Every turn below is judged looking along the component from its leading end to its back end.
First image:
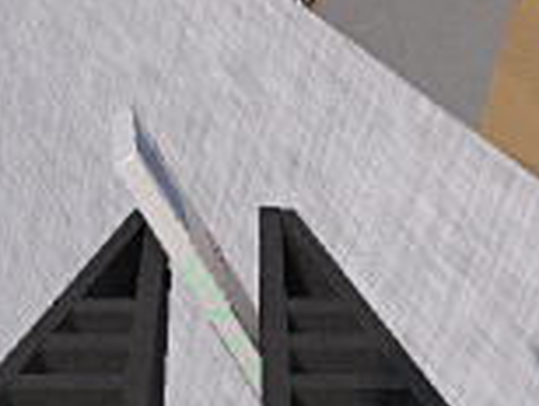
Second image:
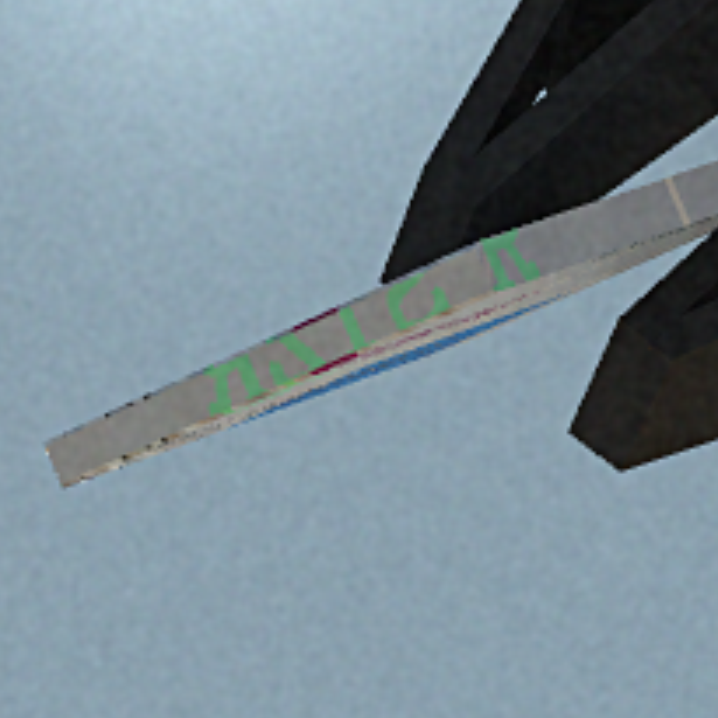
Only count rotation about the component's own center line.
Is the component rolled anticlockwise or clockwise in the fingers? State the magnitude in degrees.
Clockwise, 31°
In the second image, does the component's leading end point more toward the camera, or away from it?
Toward
